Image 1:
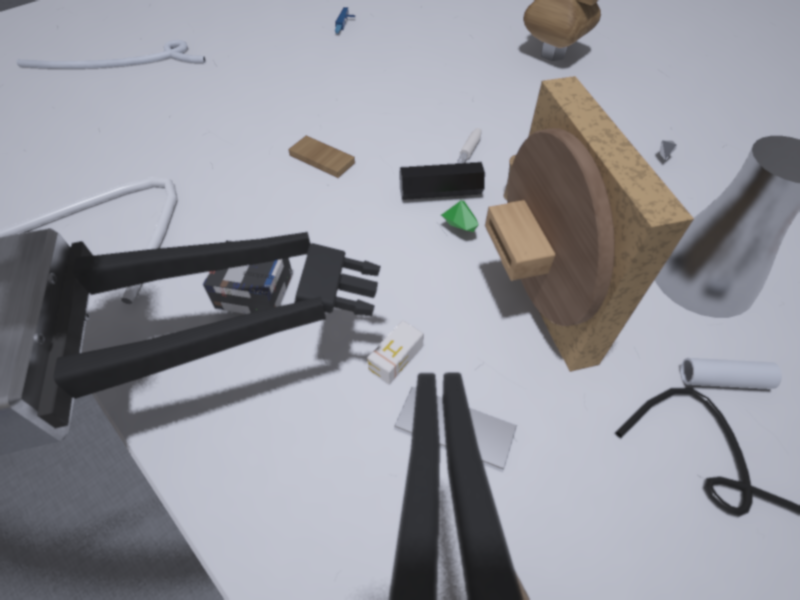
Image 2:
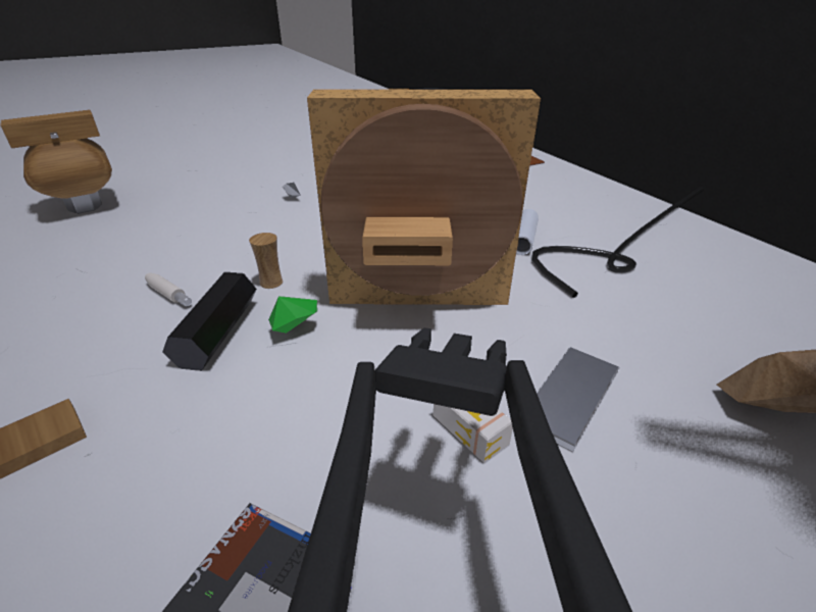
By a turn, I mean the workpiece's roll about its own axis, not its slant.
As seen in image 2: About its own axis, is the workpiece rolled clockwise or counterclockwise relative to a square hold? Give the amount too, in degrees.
Clockwise, 2.6 degrees
